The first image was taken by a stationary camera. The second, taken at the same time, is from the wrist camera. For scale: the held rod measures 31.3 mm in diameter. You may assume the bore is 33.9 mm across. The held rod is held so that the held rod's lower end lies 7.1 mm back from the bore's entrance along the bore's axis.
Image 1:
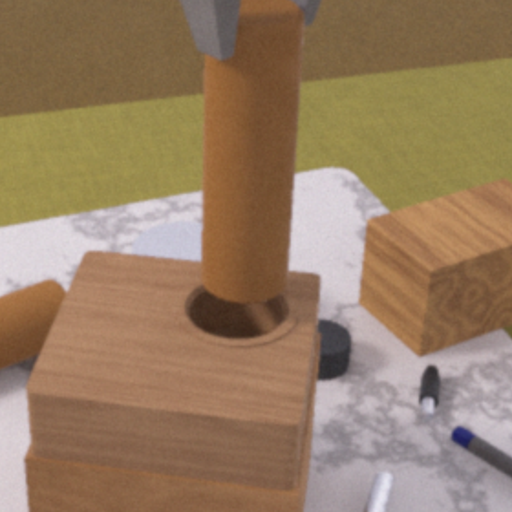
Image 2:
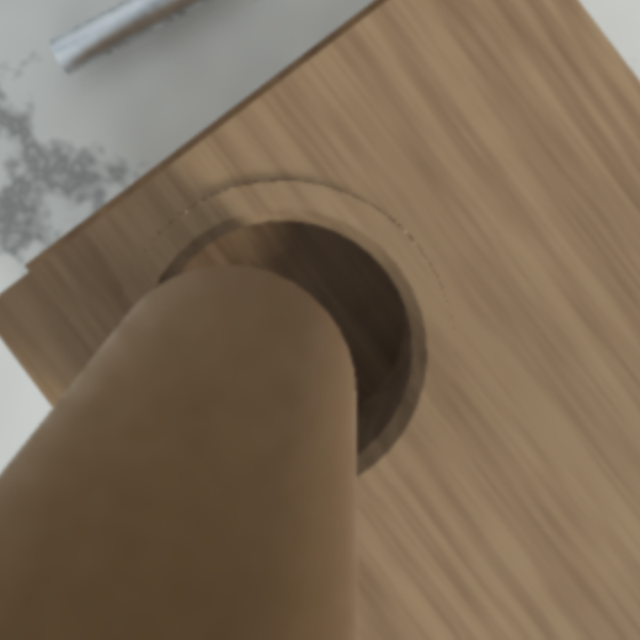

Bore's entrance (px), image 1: x=236, y=307
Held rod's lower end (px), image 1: x=244, y=281
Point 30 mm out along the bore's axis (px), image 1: x=238, y=237
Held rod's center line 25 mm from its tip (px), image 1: x=246, y=223
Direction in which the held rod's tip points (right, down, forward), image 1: [0.02, 0.84, 0.54]
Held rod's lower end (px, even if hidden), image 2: x=230, y=387
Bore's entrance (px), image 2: x=282, y=352
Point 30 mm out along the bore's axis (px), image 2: x=266, y=427
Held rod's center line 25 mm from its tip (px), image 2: x=205, y=458
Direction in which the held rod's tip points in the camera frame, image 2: [0.01, 0.01, 1.00]
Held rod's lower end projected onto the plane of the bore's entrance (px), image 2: x=235, y=371
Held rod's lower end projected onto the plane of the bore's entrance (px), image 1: x=243, y=297
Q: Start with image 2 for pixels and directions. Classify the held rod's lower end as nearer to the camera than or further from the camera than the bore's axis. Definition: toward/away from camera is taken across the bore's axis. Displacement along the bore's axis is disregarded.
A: Further
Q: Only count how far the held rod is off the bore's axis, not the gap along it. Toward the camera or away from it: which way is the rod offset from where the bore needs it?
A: Away
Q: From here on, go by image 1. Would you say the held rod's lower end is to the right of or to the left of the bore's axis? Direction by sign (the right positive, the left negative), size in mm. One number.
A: 2.5
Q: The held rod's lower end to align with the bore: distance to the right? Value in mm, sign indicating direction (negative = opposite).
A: -2.5
